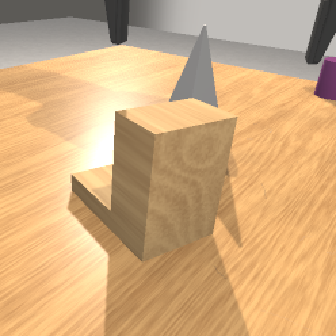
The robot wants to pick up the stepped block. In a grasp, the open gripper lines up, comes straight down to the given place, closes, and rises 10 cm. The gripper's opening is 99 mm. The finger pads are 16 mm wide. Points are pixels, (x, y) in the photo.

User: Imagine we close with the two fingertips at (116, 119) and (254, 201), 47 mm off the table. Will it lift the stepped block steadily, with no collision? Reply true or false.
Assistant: true
